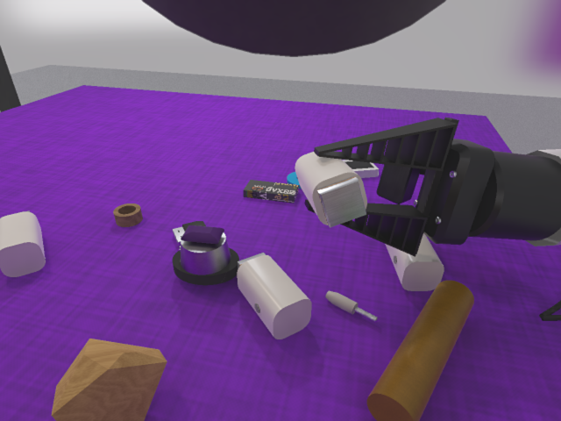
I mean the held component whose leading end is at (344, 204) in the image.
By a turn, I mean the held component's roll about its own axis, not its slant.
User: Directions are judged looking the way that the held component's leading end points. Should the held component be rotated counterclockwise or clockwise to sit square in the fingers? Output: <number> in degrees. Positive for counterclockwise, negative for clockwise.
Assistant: 26
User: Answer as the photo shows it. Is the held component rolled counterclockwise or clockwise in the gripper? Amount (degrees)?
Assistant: counterclockwise, 26 deg
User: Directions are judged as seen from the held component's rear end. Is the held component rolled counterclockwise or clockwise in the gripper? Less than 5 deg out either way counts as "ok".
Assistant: clockwise
